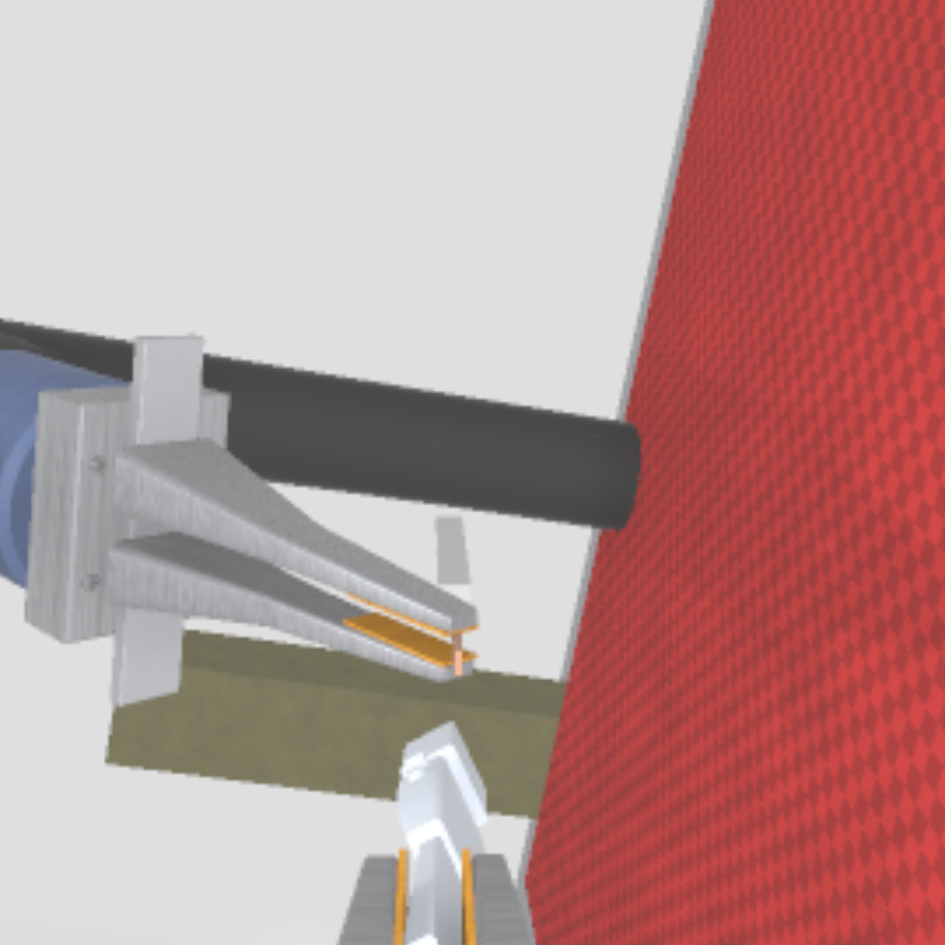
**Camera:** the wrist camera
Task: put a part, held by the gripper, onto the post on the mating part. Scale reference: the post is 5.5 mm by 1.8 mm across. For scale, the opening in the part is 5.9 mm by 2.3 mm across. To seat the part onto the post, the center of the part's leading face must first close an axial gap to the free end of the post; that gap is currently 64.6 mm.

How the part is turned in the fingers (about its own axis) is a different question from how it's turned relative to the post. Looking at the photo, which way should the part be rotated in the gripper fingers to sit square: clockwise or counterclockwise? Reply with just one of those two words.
clockwise

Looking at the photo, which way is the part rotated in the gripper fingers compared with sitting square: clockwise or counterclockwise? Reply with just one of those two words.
counterclockwise

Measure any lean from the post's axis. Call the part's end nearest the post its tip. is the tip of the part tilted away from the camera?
yes

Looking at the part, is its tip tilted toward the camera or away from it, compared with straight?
away

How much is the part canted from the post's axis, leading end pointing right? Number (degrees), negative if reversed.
1

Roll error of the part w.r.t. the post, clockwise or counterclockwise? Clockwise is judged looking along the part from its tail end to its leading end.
counterclockwise

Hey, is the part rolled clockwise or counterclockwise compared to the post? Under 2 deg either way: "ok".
counterclockwise
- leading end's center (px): [445, 768]
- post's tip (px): [458, 662]
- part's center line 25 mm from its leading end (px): [443, 803]
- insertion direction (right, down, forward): [-0.02, 0.03, 1.00]
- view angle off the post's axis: 15 deg
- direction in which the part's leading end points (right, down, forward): [0.01, 0.16, 0.99]
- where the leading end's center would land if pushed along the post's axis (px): [442, 664]
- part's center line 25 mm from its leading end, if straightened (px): [447, 825]
